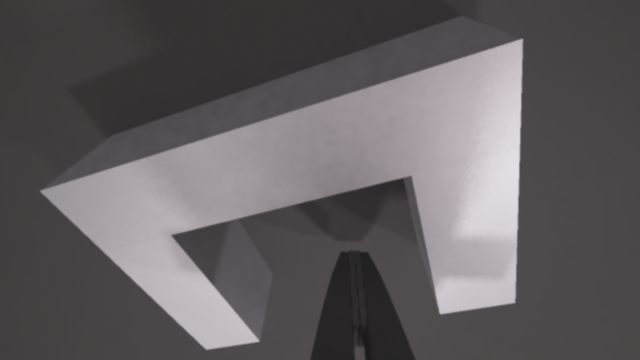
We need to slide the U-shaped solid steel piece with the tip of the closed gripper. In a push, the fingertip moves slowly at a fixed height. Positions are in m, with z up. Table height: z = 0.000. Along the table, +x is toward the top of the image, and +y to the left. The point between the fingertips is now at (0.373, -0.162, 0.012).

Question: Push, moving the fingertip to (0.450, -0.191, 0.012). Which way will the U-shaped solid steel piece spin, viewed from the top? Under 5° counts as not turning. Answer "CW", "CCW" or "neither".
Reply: CCW

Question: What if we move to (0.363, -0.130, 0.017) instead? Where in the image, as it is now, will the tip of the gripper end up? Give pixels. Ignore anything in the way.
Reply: (269, 287)

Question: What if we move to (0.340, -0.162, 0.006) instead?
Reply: (348, 298)

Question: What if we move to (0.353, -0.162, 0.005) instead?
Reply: (349, 279)
